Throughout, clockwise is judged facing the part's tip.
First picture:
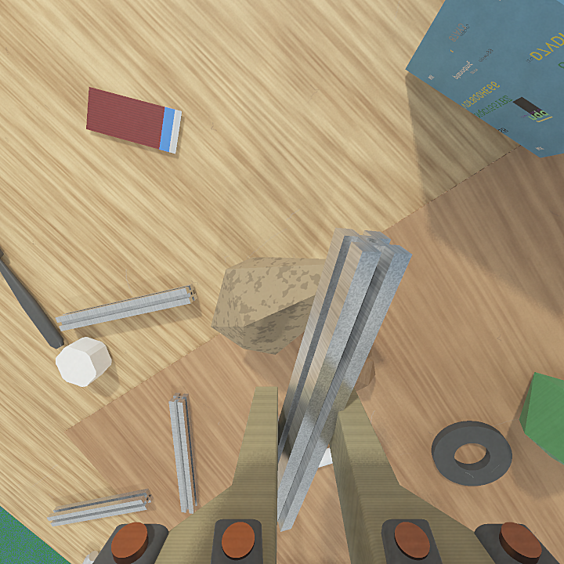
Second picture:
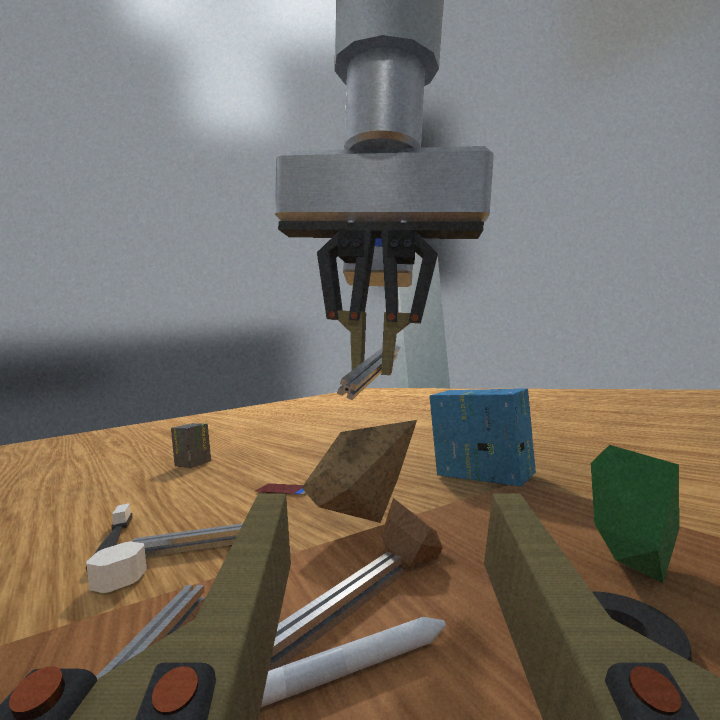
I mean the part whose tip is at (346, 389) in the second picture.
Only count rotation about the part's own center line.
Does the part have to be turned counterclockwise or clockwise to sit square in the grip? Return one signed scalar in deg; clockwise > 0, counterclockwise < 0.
-17
